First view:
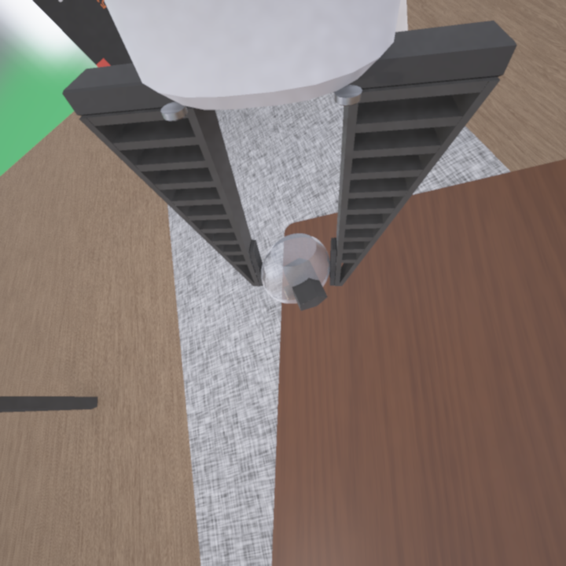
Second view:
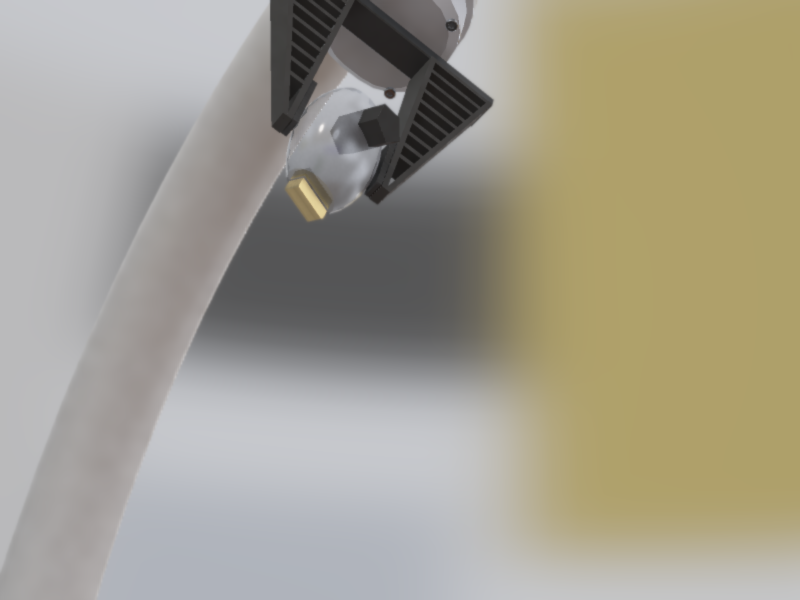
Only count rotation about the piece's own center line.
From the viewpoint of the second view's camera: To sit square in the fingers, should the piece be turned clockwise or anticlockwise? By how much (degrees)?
Anticlockwise, 24.4°
